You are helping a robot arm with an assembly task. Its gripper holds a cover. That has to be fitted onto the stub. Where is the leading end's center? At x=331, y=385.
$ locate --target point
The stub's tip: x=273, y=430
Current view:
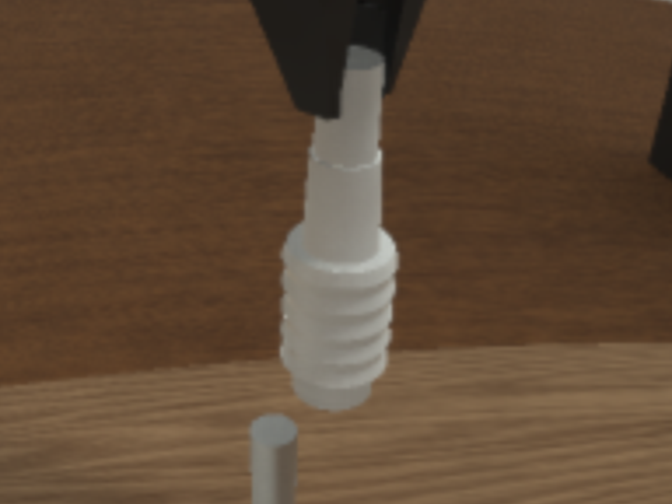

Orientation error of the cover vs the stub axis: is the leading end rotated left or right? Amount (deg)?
Left, 1.5 deg
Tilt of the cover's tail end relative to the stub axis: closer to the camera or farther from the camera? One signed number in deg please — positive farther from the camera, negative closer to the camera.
+0.3
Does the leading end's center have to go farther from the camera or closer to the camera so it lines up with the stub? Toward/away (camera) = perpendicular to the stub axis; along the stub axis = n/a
Closer
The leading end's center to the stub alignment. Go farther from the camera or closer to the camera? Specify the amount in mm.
Closer, 16.2 mm
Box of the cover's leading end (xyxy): [292, 360, 371, 411]
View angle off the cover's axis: 49.7 deg
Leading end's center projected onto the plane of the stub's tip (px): x=331, y=389
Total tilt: 1.5 deg
